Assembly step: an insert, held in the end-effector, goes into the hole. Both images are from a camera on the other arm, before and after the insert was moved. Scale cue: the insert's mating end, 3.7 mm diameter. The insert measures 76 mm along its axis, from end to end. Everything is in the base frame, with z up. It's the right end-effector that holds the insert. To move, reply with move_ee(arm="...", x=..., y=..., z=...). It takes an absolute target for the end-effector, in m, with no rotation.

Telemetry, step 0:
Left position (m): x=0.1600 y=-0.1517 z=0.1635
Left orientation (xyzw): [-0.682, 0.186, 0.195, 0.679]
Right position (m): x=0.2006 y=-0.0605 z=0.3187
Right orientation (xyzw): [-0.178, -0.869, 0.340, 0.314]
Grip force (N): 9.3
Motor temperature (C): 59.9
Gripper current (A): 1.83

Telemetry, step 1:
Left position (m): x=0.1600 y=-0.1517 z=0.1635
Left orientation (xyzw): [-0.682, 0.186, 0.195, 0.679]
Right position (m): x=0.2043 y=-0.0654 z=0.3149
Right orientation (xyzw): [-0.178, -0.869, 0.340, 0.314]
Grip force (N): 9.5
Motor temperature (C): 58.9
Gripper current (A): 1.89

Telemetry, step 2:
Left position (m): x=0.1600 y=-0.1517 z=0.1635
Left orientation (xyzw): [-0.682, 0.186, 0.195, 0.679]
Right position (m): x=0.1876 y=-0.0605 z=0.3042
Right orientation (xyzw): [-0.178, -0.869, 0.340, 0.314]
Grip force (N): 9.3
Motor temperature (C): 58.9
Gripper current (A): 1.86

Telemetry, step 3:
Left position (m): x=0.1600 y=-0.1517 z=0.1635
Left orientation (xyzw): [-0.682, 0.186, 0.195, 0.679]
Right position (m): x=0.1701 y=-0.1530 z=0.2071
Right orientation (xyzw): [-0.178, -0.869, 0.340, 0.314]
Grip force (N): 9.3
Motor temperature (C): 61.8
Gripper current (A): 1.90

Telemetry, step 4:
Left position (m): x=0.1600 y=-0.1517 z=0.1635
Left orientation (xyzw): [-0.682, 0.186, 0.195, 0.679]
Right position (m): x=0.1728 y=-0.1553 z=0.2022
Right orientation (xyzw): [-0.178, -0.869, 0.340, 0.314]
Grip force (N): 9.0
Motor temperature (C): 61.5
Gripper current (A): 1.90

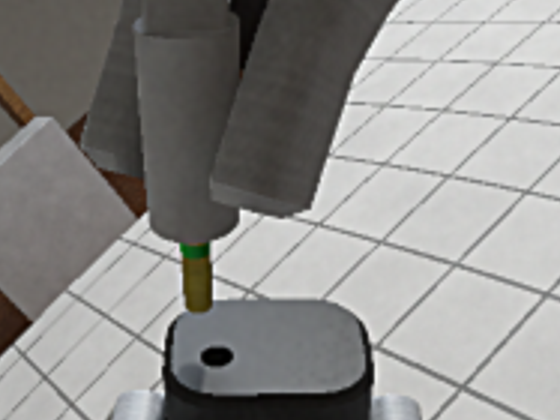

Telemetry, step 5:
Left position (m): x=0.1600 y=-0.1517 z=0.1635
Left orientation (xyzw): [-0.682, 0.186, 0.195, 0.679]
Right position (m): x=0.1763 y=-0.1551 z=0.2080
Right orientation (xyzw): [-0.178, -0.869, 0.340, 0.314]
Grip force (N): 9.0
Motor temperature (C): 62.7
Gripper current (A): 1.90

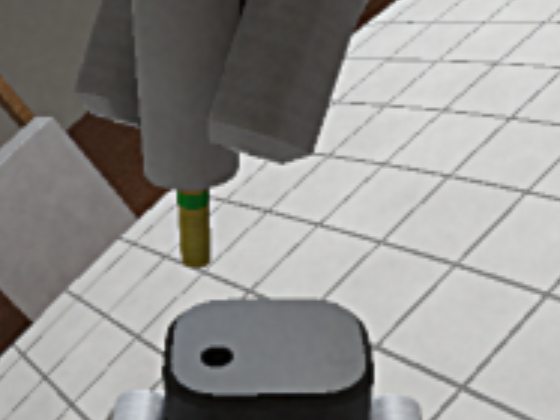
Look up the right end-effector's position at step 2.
x=0.1876 y=-0.0605 z=0.3042
